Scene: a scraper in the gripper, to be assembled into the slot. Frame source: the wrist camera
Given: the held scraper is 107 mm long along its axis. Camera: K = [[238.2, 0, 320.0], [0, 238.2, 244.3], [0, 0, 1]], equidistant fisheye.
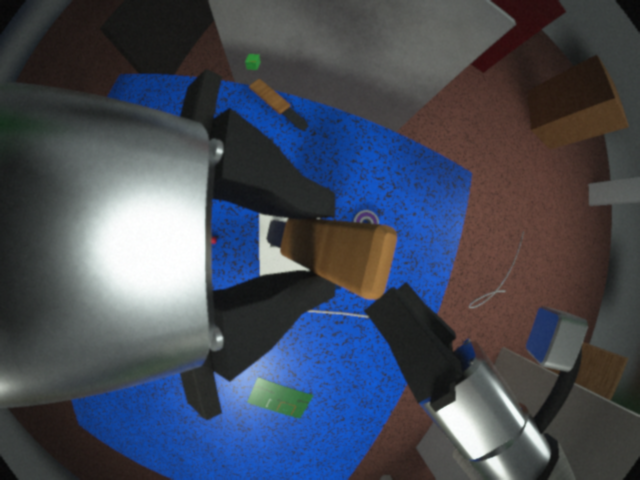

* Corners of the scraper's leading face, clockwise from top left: (269, 222), (271, 223), (267, 238), (266, 238)
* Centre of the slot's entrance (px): (273, 233)
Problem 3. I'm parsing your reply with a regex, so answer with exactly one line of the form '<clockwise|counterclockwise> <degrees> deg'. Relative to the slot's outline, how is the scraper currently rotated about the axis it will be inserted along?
clockwise 13 deg
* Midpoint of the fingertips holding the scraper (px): (316, 244)
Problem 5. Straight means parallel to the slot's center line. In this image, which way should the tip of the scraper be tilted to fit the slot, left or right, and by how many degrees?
Right, 21 degrees
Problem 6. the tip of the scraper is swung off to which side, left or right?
left
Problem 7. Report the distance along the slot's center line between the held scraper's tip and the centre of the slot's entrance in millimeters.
Hard to tell from nearly end-on: about 0 to 9 mm. A look from the side would settle it.
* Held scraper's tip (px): (268, 230)
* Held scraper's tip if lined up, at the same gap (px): (273, 233)
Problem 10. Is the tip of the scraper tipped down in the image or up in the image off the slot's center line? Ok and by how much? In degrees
Up, 6°
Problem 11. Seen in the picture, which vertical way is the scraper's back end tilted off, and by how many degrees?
Down, 6°
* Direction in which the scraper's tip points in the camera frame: [-0.47, -0.13, 0.87]
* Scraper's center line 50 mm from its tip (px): (297, 239)
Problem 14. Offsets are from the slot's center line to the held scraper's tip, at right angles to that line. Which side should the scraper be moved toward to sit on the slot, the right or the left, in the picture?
right
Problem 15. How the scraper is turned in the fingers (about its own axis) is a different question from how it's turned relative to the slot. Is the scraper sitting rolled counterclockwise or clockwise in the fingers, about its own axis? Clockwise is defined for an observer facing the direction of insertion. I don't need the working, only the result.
Clockwise
